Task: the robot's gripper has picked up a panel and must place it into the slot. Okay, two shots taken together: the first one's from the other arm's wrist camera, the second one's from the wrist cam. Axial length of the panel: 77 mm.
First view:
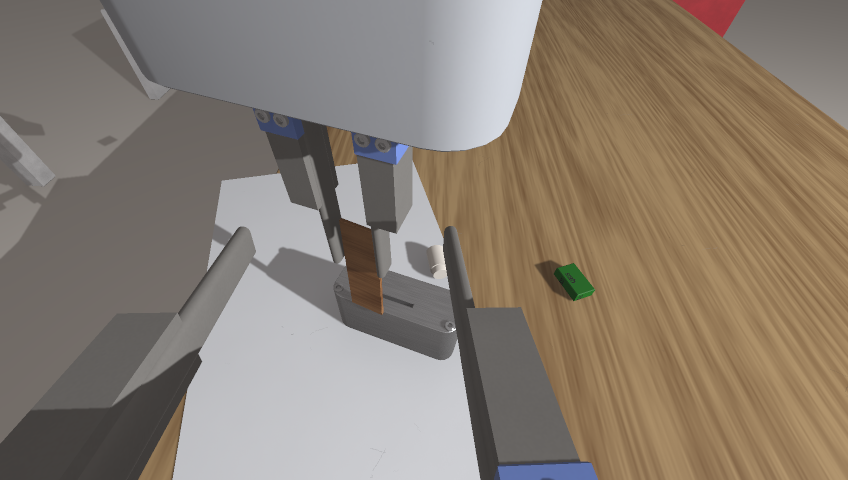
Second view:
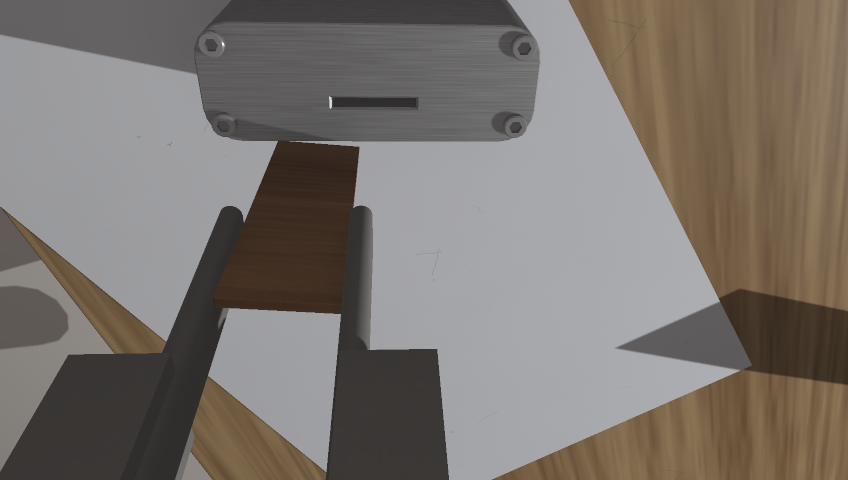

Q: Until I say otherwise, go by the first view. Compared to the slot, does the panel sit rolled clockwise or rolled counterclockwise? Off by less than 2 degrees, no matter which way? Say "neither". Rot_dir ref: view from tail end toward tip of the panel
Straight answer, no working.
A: Clockwise
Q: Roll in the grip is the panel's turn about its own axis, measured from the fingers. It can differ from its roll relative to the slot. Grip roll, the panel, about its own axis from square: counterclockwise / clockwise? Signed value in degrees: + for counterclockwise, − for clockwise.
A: -5
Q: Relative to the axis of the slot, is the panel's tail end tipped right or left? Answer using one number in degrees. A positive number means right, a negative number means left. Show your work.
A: Tip at (367, 307)
50 mm back along its center line: (362, 259)
If it were straight, that would be at (360, 262)
The difference has a component of 2.1 px right
At about 1.75 px/mm, that's 2.1 / 1.75 = 1.2 mm
Its tail end leans asin(1.2 / 50) = 1° that way, so its tip points left
=> 1
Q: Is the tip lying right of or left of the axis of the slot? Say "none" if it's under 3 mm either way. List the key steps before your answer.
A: Tip at (367, 307), slot at (397, 300)
Gap along the axis ≈ 0.8 mm
Pushed straight in, it lands at (367, 308)
Its miss has a component of 29.8 px left
Scale that way ≈ 1.46 px/mm
Offset = 29.8 / 1.46 = 20.4 mm
=> Left
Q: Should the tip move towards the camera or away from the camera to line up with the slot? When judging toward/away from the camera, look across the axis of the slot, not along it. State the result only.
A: Away
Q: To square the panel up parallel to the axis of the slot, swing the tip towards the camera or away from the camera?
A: Away
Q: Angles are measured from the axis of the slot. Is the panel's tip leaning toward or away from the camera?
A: It's leaning toward the camera.
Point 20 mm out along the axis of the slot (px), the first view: (396, 283)
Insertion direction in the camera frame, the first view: [-0.03, 0.66, 0.75]
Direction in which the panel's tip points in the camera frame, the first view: [-0.05, 0.69, 0.72]
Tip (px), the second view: (319, 147)
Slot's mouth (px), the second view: (374, 103)
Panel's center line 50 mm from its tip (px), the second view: (297, 233)
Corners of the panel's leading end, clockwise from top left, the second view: (278, 140), (359, 146), (359, 153), (278, 147)
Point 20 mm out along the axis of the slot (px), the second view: (372, 131)
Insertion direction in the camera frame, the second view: [-0.05, -0.54, 0.84]
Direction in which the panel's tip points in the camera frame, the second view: [-0.05, -0.50, 0.86]
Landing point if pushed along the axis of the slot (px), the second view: (319, 145)
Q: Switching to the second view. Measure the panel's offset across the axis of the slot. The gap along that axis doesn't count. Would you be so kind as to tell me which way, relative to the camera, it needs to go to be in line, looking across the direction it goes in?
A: Toward the camera
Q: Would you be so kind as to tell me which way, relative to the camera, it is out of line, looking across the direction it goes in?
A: Away from the camera
